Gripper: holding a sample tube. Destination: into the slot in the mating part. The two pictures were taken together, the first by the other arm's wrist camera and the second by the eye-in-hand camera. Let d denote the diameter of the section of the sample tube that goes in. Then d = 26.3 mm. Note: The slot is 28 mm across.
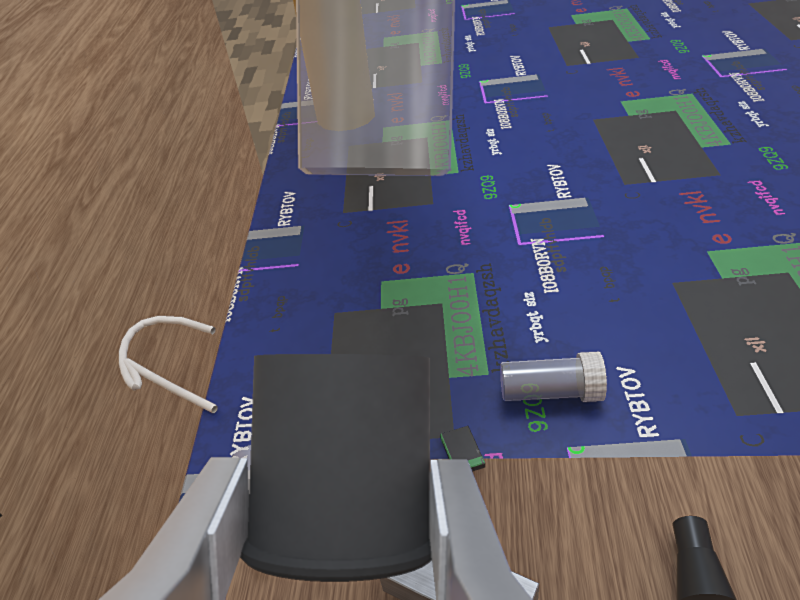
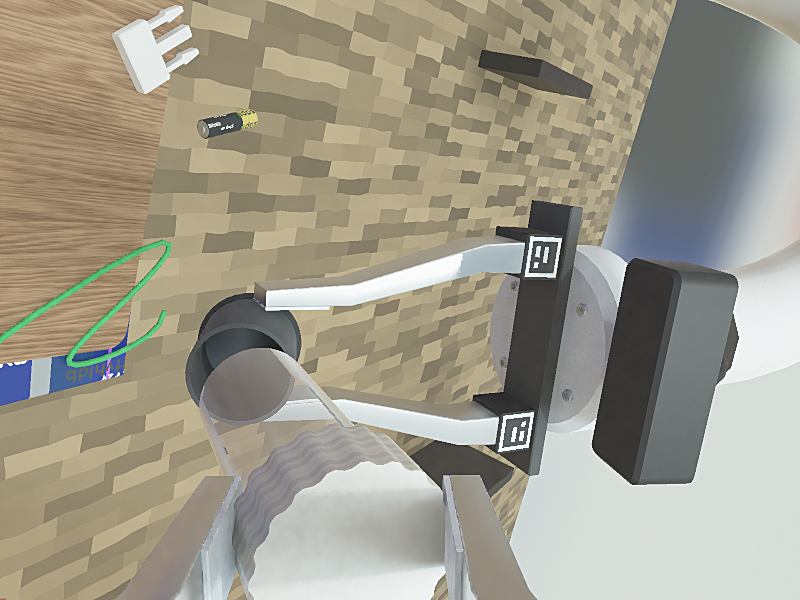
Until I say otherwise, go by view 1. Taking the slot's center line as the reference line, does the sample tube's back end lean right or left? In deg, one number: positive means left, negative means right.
1
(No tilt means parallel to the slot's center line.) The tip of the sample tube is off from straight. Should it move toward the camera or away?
toward
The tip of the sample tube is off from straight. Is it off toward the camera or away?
away
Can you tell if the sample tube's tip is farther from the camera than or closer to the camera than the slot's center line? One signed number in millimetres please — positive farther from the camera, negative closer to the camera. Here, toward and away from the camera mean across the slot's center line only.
-6.3
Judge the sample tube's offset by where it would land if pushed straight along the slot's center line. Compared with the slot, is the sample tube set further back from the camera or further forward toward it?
Further forward
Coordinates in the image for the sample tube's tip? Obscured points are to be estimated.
(374, 174)
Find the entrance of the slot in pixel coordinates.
(342, 357)
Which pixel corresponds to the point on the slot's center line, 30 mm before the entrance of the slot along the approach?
(345, 192)
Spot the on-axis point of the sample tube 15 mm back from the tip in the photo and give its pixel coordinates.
(375, 85)
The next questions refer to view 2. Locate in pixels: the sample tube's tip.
(255, 399)
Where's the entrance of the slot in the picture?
(240, 375)
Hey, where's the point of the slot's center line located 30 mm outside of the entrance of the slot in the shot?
(228, 416)
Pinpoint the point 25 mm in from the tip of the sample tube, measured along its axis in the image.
(283, 444)
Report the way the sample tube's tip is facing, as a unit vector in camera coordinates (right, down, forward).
[-0.42, -0.23, 0.88]
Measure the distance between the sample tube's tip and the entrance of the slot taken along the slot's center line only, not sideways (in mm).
31.4
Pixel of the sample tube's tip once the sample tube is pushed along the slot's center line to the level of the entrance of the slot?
(263, 358)
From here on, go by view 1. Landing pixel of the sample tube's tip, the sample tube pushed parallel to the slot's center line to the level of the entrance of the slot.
(372, 356)
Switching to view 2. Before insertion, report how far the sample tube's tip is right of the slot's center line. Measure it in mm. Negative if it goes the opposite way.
5.1
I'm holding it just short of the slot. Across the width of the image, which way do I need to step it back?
To the left.
